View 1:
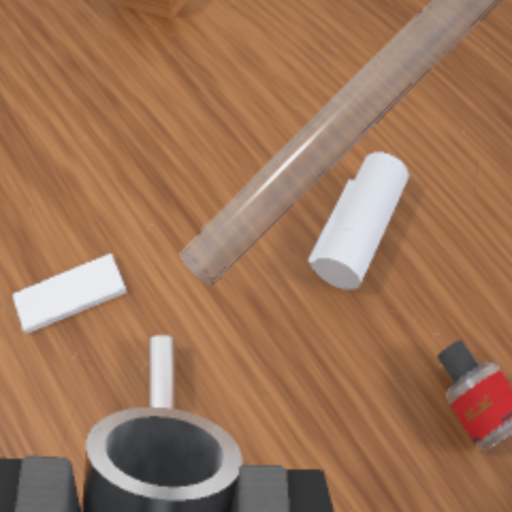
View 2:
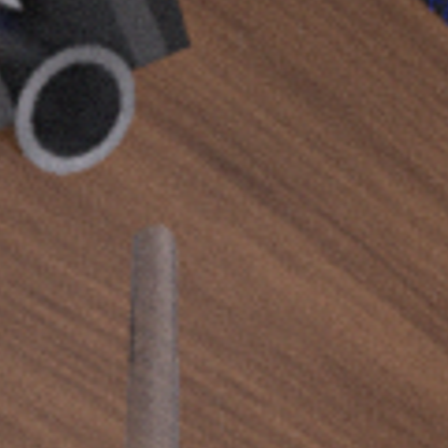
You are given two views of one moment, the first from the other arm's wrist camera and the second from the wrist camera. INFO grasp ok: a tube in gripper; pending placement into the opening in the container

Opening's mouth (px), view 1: [164, 449]
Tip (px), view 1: [196, 268]
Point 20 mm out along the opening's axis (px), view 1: [188, 292]
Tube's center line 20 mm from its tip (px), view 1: [313, 151]
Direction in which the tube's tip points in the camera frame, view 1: [-0.67, 0.66, 0.34]
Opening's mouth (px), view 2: [77, 110]
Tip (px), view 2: [154, 243]
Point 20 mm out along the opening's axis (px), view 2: [163, 160]
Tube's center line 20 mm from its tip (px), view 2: [153, 334]
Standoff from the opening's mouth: 18.1 mm
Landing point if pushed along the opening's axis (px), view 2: [80, 193]
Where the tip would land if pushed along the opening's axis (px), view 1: [177, 395]

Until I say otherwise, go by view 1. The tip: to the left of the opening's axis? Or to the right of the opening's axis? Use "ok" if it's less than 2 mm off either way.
ok

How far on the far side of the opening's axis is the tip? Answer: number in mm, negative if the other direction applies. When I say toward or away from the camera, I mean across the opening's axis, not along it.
+12.7

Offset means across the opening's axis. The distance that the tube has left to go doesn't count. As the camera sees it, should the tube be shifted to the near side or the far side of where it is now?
the near side

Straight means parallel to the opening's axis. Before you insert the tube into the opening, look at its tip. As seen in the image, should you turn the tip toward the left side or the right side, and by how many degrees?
The right side, 35 degrees

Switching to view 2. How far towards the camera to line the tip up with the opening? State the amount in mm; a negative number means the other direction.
+8.5
